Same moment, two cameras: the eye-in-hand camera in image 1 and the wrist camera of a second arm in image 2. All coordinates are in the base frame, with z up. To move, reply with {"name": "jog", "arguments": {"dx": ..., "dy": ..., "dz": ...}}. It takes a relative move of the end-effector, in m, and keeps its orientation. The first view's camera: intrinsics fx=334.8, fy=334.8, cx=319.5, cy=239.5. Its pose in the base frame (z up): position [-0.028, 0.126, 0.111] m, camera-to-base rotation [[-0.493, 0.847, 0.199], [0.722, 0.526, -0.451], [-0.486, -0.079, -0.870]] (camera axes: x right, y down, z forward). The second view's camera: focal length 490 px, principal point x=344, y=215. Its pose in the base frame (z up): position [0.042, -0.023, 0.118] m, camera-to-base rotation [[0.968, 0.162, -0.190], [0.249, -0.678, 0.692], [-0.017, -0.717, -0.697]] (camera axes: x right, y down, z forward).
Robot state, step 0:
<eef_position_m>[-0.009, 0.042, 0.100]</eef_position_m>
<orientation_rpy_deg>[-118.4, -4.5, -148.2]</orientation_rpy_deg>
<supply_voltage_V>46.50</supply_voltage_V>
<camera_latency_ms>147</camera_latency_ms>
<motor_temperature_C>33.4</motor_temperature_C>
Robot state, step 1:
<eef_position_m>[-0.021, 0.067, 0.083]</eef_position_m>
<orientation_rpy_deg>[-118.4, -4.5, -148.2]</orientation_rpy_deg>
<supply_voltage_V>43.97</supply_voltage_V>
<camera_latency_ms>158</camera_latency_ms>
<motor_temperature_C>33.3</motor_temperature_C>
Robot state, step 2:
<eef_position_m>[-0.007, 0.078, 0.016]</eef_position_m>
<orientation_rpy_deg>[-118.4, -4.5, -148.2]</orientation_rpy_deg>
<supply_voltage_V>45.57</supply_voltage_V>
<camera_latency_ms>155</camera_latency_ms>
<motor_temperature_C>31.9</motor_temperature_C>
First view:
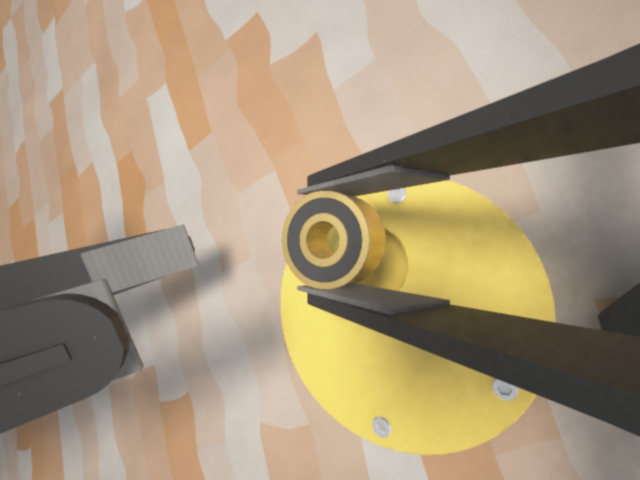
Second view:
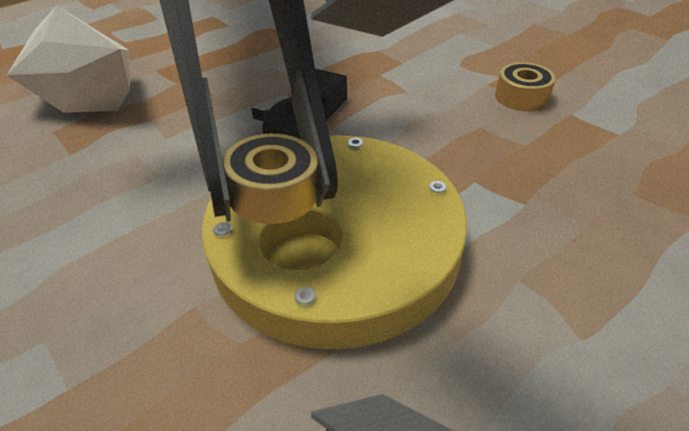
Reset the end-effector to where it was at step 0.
{"name": "jog", "arguments": {"dx": -0.002, "dy": -0.036, "dz": 0.084}}
